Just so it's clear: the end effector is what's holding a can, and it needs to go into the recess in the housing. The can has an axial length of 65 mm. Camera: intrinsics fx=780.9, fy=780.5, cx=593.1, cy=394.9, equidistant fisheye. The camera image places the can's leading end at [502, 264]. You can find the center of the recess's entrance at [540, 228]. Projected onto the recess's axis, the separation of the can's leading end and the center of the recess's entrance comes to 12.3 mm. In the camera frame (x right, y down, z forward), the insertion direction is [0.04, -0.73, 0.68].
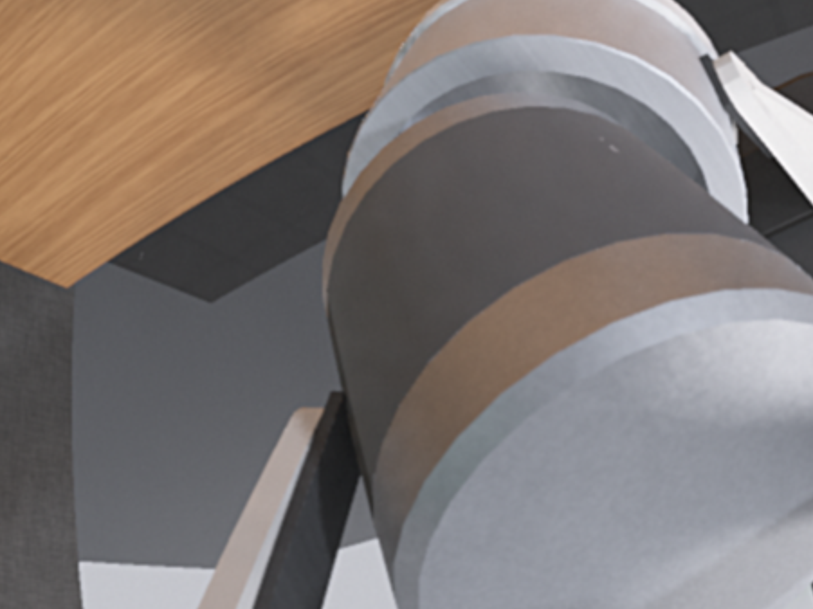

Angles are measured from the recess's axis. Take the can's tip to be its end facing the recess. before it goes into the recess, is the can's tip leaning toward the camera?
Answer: no
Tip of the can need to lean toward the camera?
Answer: Yes
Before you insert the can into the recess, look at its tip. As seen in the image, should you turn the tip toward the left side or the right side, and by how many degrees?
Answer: The right side, 22 degrees
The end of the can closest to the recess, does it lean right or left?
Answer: It leans left.
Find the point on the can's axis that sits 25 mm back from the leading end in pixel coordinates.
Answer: [552, 344]
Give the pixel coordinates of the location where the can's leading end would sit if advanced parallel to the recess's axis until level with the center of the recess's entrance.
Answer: [511, 223]
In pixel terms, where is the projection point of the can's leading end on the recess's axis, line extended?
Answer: [533, 270]
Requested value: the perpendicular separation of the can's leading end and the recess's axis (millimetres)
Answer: 5
